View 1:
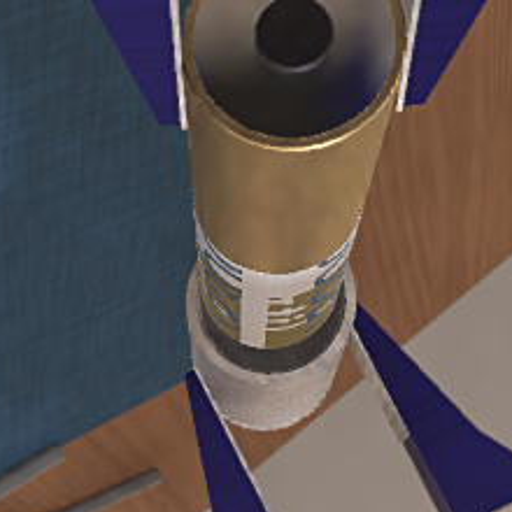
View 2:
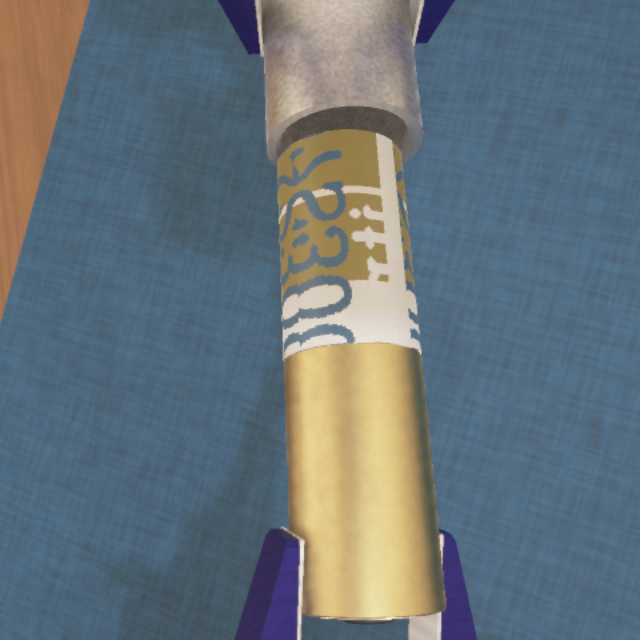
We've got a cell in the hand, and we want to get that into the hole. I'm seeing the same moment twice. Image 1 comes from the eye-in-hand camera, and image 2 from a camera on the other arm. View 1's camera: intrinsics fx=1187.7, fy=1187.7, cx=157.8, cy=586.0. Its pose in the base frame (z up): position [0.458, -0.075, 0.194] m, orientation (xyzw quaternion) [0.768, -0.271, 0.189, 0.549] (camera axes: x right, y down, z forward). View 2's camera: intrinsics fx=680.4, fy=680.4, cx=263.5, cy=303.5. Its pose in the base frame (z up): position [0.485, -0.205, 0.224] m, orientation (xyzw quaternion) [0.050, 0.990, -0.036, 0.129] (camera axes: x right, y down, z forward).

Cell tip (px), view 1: (269, 281)
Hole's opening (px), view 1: (270, 300)
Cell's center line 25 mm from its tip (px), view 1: (275, 219)
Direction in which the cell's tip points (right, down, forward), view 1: [0.06, 0.07, 1.00]
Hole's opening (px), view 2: (344, 146)
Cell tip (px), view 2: (338, 161)
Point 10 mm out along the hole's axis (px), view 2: (347, 200)
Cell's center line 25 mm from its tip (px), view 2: (347, 301)
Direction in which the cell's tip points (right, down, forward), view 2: [-0.02, -0.95, 0.31]
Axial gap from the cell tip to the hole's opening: 1.5 mm
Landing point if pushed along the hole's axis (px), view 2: (338, 153)
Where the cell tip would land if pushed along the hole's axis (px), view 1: (269, 284)
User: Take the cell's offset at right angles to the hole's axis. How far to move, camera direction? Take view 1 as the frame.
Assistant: 2.4 mm toward the camera.
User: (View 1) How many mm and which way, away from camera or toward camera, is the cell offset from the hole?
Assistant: 2.4 mm away from the camera.
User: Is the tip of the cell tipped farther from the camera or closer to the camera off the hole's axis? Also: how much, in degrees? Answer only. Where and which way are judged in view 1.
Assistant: 0°
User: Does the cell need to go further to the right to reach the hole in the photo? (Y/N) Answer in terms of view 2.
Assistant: Y
